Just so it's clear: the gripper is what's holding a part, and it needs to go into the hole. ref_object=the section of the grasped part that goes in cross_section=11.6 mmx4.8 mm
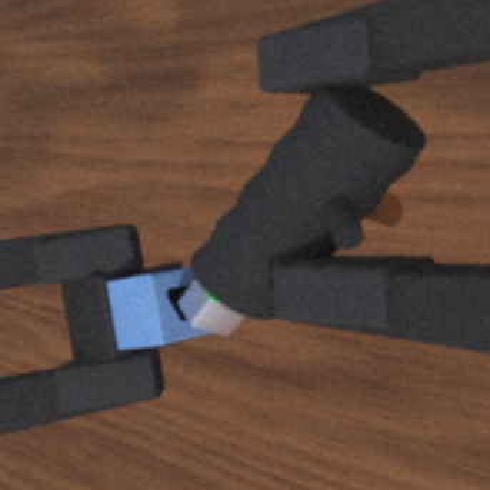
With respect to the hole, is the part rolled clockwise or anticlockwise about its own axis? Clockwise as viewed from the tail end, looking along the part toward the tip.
clockwise
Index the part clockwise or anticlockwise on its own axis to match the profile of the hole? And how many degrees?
anticlockwise, 31°
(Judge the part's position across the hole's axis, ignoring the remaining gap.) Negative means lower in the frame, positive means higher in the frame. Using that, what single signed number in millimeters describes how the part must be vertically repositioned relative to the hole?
+3.7 mm
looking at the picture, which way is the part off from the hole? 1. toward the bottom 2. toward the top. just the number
1
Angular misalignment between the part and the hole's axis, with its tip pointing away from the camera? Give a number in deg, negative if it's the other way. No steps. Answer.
3
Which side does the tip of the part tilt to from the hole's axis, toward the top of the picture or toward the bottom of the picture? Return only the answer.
down
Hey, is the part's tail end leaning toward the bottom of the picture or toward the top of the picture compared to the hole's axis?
up
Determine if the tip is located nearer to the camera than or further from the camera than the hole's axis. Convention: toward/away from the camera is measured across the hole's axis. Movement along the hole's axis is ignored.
nearer
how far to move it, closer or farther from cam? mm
farther, 2.0 mm
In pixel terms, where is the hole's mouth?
x=194, y=301
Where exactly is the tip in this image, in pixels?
x=208, y=321
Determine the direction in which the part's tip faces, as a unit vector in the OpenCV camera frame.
[-0.46, 0.71, 0.53]
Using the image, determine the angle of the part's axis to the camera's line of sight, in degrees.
52°
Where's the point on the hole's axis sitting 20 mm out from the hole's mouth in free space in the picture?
x=283, y=288
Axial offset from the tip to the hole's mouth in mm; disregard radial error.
4.5 mm
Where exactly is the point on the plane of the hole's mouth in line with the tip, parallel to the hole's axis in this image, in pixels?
x=189, y=323
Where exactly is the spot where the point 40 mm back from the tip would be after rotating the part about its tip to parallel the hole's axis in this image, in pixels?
x=419, y=295
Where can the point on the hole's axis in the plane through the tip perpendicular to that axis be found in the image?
x=213, y=298
